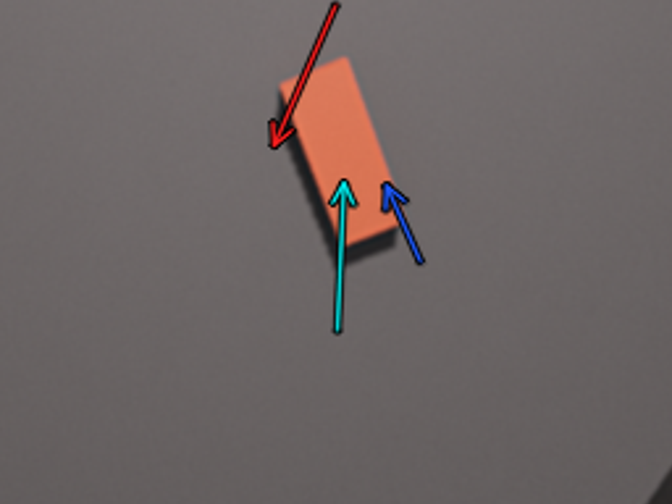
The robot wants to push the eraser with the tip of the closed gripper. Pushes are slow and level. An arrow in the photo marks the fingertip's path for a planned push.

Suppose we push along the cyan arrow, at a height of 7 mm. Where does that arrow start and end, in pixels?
From [337, 330] to [343, 182]

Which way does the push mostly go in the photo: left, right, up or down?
up

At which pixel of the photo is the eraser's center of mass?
[342, 152]

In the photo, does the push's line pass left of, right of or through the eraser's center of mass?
Through it

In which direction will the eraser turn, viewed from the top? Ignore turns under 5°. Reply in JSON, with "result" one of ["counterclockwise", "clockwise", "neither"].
{"result": "neither"}
